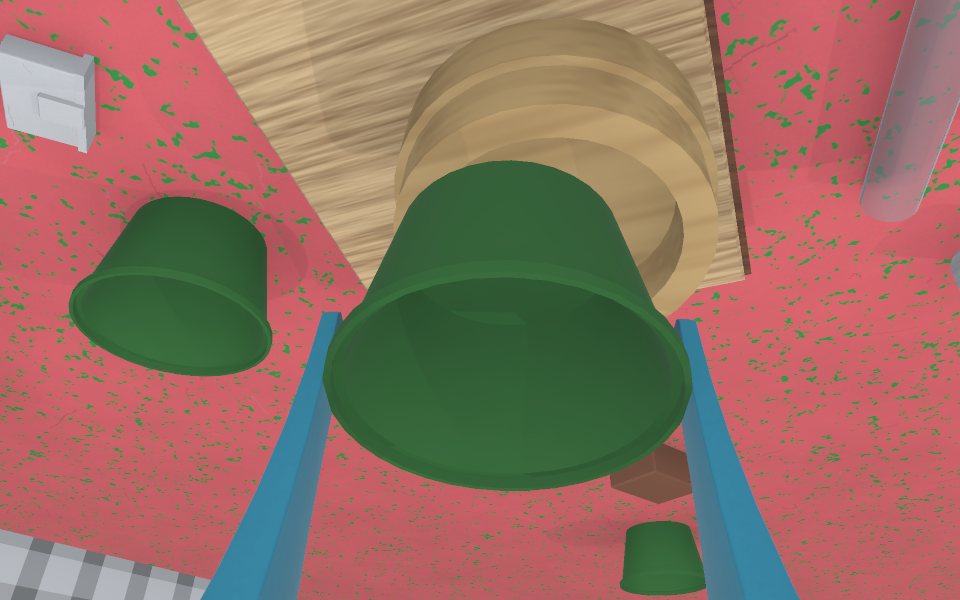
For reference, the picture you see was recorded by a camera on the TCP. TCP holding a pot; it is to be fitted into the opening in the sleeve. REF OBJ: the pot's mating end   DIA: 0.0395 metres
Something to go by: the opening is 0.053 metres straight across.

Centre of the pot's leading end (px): [508, 251]
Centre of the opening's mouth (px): [552, 247]
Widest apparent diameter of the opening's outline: 258 px
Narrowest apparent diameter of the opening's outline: 193 px
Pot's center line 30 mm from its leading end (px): [505, 388]
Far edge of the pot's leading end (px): [508, 324]
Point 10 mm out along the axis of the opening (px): [552, 280]
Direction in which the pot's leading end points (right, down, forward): [0.04, -0.73, 0.69]
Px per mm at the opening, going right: 4.8
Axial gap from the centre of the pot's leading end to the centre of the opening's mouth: 0.0168 m
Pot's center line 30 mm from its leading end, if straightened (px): [499, 385]
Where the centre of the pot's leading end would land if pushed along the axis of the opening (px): [512, 194]
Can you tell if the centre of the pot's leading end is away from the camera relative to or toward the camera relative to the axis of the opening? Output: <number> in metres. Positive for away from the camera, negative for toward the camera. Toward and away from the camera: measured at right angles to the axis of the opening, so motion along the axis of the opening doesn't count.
-0.0135
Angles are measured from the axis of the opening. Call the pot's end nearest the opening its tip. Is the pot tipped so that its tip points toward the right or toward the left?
Its tip points toward the left.
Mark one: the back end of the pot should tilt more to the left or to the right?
left
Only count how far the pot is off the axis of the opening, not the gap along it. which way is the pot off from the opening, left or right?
left
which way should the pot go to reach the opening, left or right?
right
